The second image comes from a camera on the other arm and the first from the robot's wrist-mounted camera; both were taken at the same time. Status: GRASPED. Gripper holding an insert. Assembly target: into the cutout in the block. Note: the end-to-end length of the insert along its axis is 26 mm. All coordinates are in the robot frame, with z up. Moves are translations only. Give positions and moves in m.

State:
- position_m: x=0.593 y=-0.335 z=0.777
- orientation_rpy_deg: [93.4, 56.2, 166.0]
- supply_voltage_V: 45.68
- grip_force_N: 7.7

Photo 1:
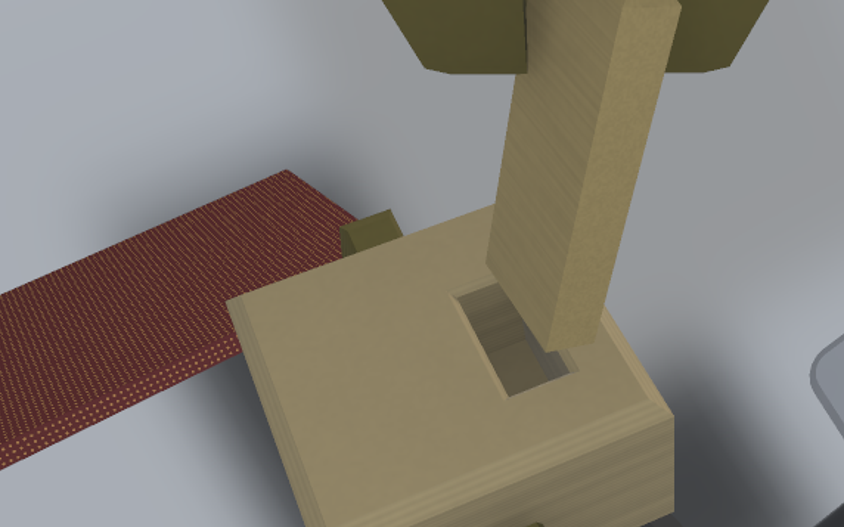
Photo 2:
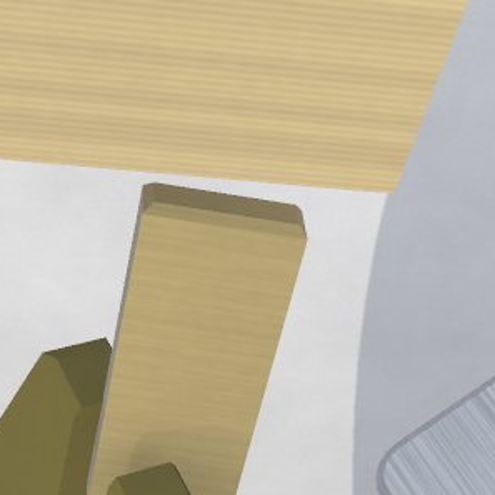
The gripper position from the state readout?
x=0.593 y=-0.335 z=0.777
